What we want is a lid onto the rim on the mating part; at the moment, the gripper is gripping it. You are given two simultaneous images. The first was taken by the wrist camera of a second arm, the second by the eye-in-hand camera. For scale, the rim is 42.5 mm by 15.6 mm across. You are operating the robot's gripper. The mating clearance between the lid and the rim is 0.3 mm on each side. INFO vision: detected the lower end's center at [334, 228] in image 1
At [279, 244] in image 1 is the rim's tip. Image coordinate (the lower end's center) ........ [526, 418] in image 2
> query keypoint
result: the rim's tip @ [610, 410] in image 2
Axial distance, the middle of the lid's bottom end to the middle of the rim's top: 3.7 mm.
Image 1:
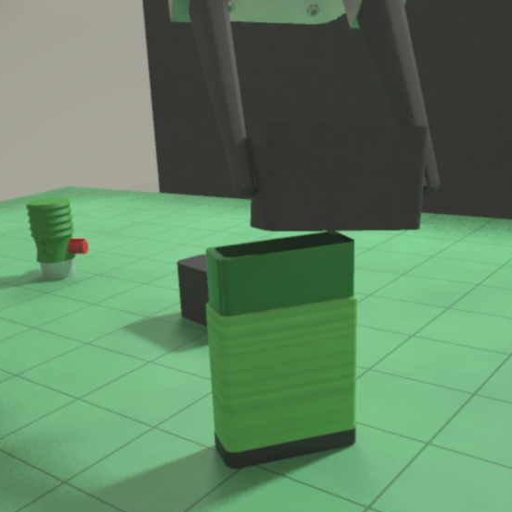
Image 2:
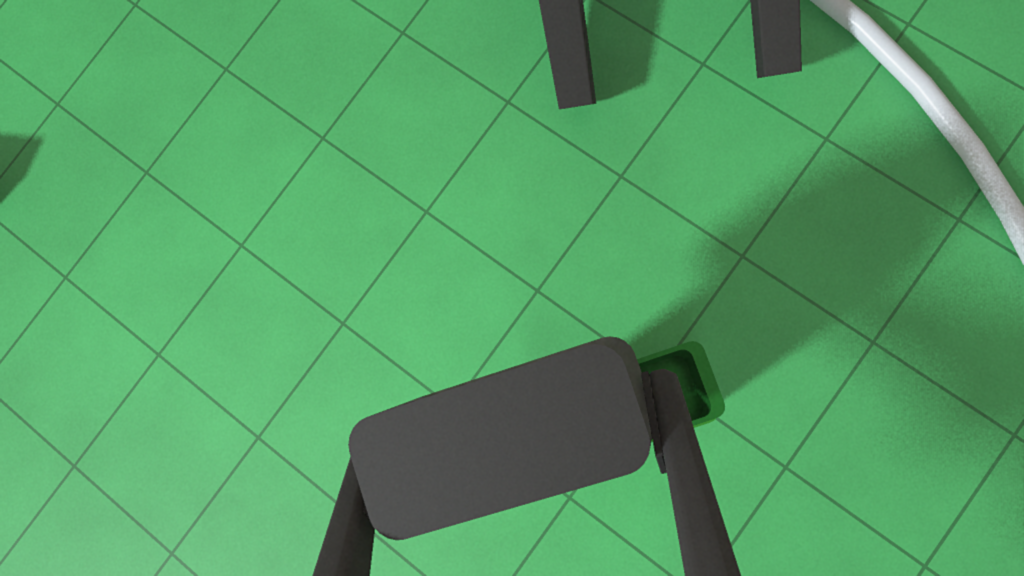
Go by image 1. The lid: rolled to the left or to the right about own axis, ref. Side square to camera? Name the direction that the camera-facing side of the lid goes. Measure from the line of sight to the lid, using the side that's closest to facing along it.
Right
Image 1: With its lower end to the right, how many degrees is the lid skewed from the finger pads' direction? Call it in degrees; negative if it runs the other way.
0
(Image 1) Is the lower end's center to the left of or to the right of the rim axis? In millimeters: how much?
Right, 15.9 mm
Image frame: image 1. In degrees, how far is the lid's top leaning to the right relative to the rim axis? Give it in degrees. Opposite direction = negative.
3
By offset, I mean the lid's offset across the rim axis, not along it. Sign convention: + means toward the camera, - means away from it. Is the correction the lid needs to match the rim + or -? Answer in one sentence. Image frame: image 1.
The correction is +.
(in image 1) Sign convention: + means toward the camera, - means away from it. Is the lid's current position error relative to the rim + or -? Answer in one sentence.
The error is -.
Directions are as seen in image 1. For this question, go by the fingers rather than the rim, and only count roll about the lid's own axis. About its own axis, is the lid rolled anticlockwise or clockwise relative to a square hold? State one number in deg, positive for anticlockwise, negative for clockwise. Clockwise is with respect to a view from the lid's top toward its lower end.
5
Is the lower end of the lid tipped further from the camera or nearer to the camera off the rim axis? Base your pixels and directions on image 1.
Nearer
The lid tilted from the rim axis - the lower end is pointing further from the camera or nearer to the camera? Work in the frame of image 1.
Nearer
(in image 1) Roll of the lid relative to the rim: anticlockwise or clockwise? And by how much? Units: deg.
Clockwise, 1 degree
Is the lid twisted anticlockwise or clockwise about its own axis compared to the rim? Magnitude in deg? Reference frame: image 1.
Clockwise, 1 degree
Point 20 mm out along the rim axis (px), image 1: [277, 176]
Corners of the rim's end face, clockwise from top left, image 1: [203, 248], [334, 230], [357, 240], [218, 260]
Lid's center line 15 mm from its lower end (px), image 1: [336, 175]
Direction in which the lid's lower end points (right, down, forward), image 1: [-0.01, 0.97, 0.23]
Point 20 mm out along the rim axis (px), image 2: [608, 408]
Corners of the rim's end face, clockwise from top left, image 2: [496, 406], [700, 337], [728, 414], [520, 482]
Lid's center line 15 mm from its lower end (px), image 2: [510, 431]
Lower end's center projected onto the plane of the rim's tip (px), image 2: [528, 418]
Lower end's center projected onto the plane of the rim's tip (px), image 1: [333, 240]
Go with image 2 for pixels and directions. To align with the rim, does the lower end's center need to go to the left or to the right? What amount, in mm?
Right, 16.1 mm
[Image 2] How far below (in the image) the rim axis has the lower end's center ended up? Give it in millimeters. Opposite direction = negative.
1.6
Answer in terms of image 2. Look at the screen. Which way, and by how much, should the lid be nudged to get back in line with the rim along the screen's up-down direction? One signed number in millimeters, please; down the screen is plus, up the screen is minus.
-1.6 mm
